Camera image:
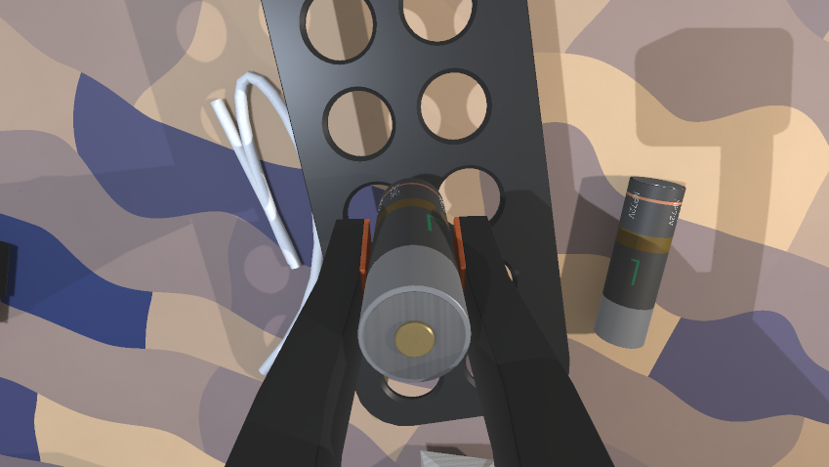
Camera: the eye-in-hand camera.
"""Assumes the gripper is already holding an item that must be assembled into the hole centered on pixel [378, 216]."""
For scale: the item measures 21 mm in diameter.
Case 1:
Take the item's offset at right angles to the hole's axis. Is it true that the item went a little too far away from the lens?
No
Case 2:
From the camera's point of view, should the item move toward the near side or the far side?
Toward the far side.
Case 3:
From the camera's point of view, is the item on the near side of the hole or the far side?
The near side.
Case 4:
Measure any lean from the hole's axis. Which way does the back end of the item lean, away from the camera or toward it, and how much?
Away from the camera, 4 degrees.
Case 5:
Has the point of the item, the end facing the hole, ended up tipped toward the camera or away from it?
Toward the camera
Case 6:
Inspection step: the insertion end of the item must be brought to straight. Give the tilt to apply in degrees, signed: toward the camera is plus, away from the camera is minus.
-4°
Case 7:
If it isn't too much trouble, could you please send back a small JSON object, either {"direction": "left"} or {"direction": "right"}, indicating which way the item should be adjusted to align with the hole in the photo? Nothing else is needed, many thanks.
{"direction": "left"}
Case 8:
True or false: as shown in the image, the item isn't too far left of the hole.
True
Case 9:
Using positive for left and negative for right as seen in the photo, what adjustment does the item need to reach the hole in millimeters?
+10.2 mm
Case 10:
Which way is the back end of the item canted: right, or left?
It's canted right.
